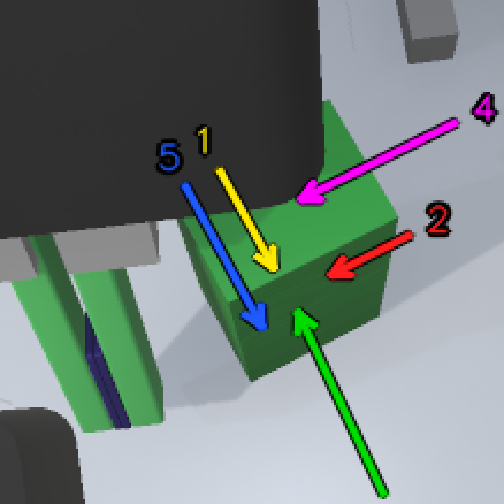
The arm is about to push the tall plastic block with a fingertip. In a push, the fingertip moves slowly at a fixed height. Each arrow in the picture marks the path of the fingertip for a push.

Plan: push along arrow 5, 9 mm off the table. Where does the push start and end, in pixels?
From (185, 185) to (261, 326)

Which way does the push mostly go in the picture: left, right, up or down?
down

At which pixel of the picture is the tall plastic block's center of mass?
(285, 257)

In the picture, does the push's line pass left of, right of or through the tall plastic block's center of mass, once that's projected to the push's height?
Left of it

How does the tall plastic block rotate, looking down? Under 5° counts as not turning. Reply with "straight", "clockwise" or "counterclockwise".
counterclockwise
